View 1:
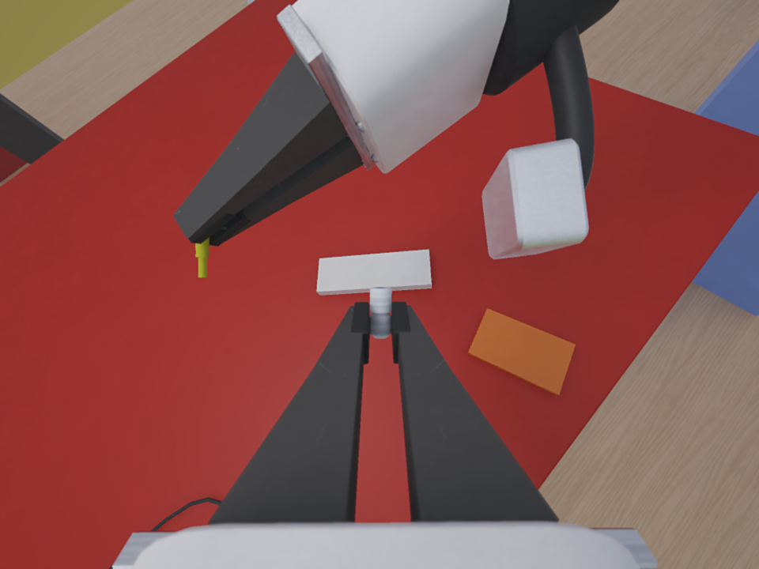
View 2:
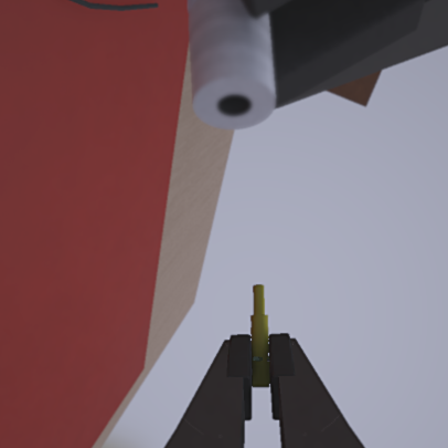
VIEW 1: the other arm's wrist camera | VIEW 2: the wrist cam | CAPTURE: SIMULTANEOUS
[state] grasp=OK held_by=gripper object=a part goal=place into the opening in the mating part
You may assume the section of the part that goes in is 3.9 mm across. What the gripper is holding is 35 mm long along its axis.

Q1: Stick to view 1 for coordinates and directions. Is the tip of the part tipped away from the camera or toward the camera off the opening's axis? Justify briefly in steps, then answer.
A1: If it were straight, the part would be seen about 87° from end-on
It's seen about 89° from end-on
Its rear end leans 89 - 87 = 2° away from the camera, so its tip points toward the camera
Answer: toward

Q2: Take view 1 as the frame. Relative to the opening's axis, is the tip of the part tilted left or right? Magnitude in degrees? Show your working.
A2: Tip at (202, 277)
10 mm back along its center line: (202, 258)
If it were straight, that would be at (202, 258)
The difference has a component of 0.4 px right
At about 2.19 px/mm, that's 0.4 / 2.19 = 0.2 mm
Its rear end leans asin(0.2 / 10) = 1° that way, so its tip points left
Answer: left, 1°

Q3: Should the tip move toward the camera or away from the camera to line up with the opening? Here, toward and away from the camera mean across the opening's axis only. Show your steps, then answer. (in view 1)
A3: View 1: tip at (202, 277), opening at (380, 287)
View 2: tip at (258, 285), opening at (234, 105)
Let g be the gap along the axis, d the offset away from view 1's camera, and s the offset to the right in view 1
s ≈ -84.6 mm
In view 1 it looks 4.8 mm out along the axis: 1.0 g + 0.09 d + 0.03 s = 4.8
In view 2 it looks 4.1 mm across the axis (right is positive): -0.89 d - 0.45 s = 4.1
Solving: g = 3.9 mm, d = 38.2 mm
Answer: toward

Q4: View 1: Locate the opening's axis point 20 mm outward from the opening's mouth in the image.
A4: (381, 245)

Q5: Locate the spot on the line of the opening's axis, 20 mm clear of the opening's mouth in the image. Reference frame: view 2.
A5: (244, 261)

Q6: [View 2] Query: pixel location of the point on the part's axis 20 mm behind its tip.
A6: (260, 343)

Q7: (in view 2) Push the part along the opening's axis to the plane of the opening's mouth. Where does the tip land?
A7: (257, 274)

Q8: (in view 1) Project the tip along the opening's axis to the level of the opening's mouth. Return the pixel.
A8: (203, 284)

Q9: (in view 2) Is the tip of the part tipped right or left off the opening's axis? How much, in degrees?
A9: right, 3°
